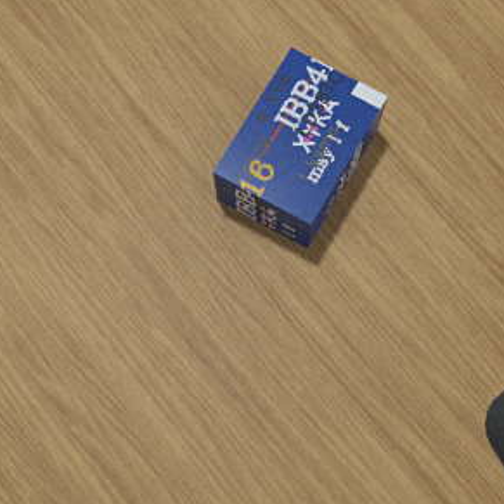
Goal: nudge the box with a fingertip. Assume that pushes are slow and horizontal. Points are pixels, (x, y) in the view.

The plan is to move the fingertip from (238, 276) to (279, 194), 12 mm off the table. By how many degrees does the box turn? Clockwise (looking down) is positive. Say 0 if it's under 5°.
0
